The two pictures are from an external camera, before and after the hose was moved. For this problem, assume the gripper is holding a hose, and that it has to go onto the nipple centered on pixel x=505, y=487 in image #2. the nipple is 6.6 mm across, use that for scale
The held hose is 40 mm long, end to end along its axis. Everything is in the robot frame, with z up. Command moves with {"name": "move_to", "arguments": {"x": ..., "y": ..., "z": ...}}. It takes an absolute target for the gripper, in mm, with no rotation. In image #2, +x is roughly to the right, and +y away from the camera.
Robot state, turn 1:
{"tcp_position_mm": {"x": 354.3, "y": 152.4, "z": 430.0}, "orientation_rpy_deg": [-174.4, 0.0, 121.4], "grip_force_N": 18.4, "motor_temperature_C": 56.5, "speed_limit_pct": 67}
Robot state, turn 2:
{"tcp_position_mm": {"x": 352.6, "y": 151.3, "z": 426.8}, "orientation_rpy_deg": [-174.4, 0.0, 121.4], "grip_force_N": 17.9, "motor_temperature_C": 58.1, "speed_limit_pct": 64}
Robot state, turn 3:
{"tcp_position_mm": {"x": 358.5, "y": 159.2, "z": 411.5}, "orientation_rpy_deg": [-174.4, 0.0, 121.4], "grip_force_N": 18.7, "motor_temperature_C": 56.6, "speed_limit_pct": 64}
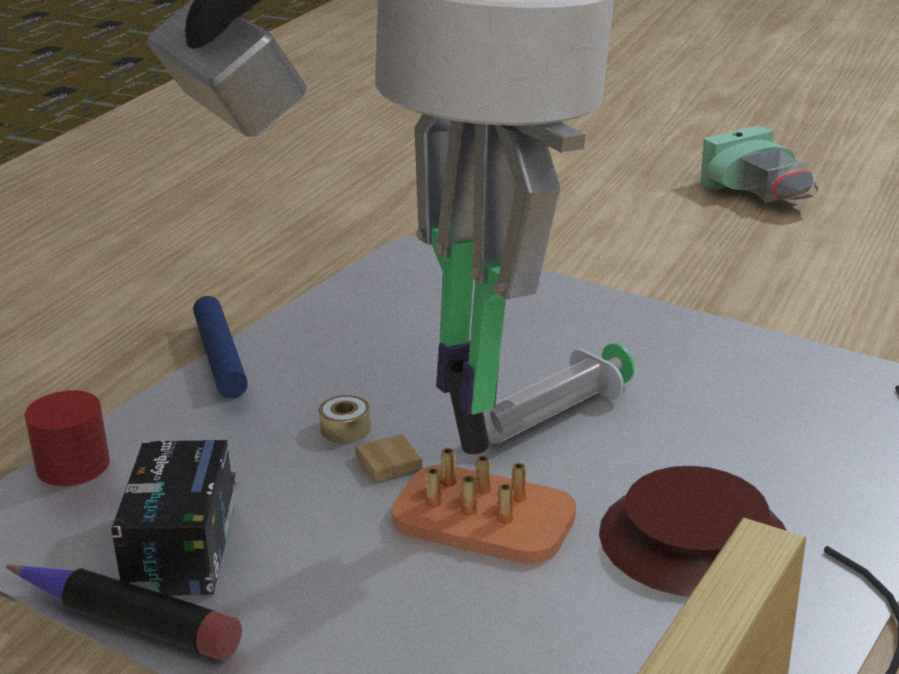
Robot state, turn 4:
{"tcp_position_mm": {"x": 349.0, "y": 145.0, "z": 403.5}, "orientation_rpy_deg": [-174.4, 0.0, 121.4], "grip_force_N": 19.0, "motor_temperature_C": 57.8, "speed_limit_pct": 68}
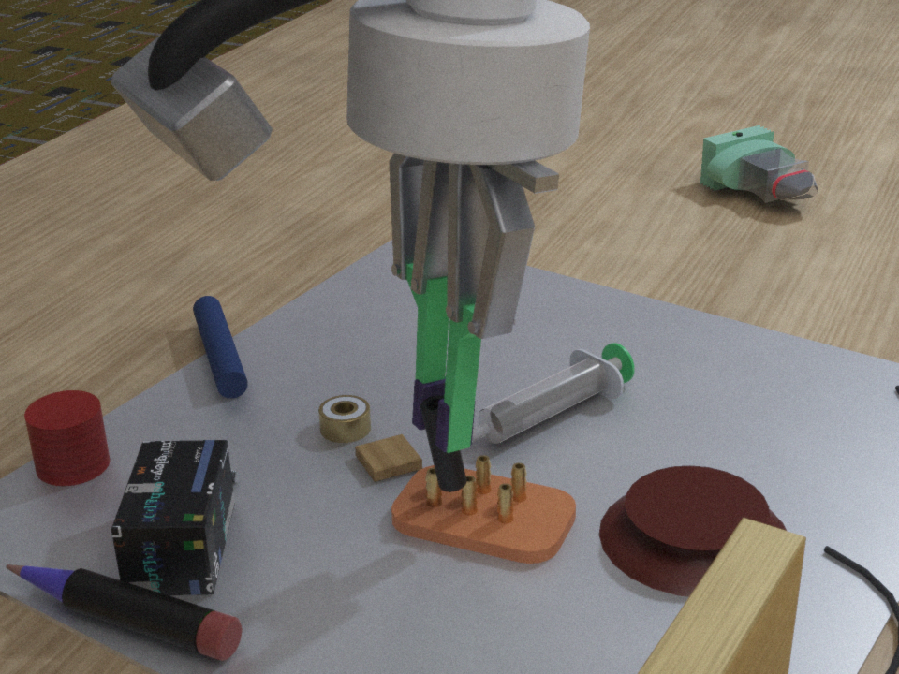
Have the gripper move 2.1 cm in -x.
{"name": "move_to", "arguments": {"x": 328.0, "y": 145.0, "z": 403.5}}
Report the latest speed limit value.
68%
